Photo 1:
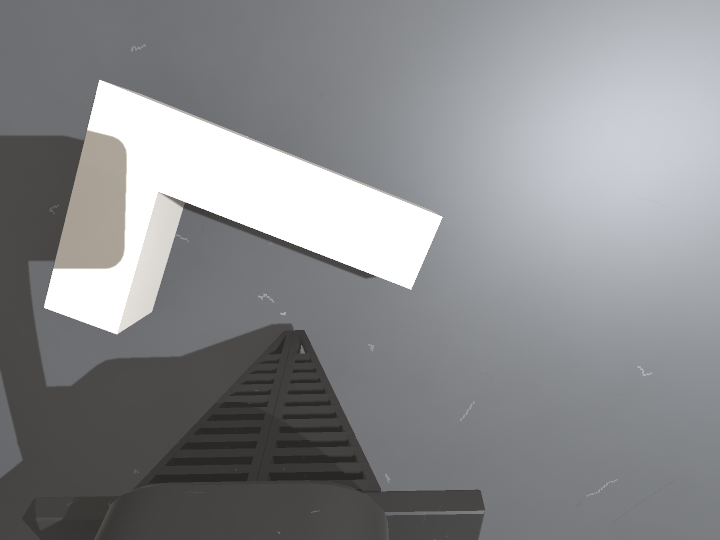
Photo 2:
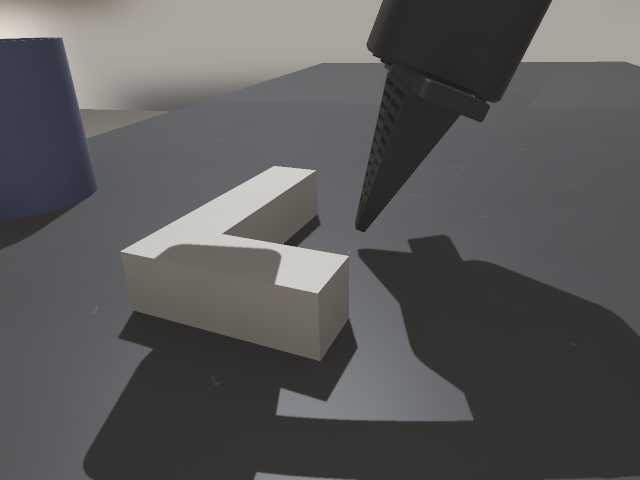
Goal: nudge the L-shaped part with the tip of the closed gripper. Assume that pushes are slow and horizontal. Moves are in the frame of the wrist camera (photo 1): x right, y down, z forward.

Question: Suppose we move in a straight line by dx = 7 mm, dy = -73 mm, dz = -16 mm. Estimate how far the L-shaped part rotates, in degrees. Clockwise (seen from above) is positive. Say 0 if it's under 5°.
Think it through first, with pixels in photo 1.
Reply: The push goes from (294, 334) to (308, 141).
In photo 1, it goes mostly up.
The center of mass is at (222, 206).
The push's line passes right of the center of mass.
Pushing up, right of the center of mass, turns it counterclockwise.
Answer: -30
